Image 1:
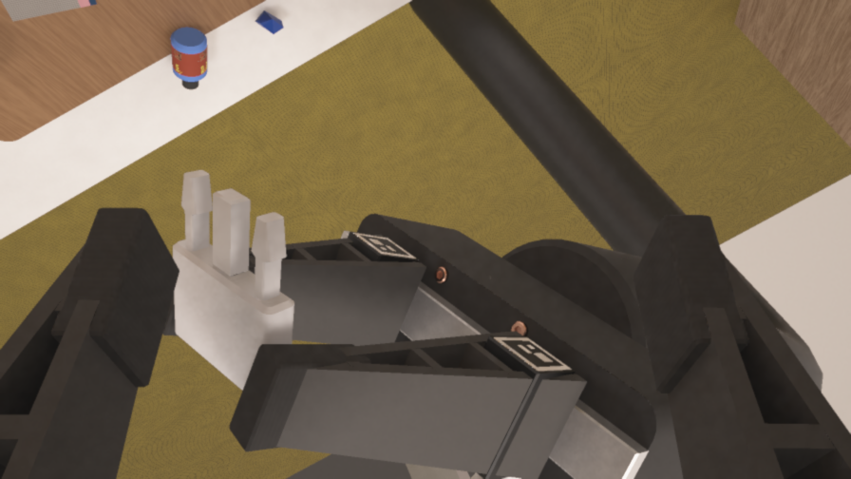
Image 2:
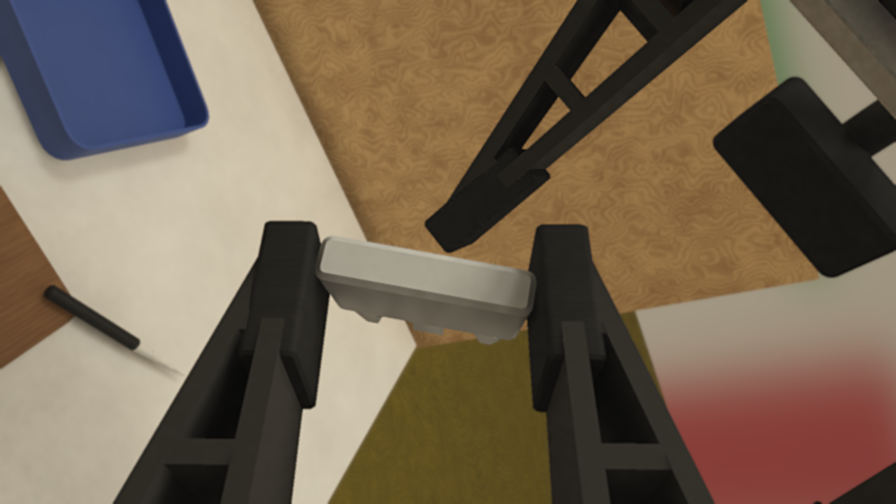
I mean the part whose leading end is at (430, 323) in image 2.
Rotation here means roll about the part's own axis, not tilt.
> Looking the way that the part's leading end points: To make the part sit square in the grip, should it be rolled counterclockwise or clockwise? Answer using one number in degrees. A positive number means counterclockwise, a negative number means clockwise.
10

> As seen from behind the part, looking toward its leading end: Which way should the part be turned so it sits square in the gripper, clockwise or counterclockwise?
Counterclockwise

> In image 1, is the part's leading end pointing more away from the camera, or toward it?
Toward

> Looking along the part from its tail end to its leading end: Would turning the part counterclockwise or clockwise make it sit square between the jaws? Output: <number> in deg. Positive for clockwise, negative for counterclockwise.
-10
